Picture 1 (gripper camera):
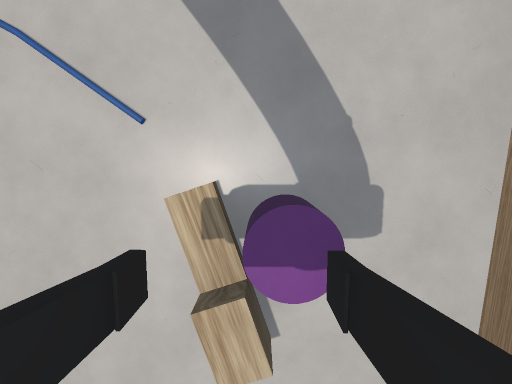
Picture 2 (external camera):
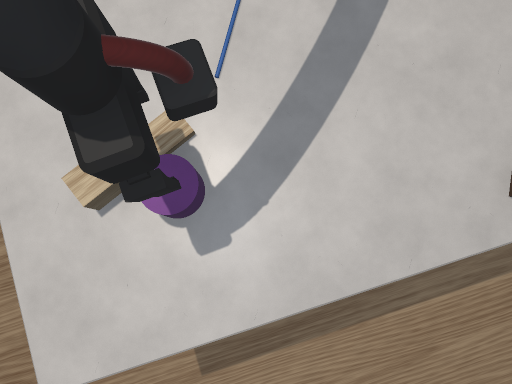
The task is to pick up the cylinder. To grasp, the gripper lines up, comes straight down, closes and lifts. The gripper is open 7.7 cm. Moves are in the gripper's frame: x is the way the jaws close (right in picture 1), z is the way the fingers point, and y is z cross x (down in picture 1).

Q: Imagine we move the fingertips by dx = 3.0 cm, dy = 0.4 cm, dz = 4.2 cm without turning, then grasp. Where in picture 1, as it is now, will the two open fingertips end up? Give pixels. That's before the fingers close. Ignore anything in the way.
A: [228, 250] and [358, 251]

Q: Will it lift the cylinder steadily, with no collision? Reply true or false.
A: true
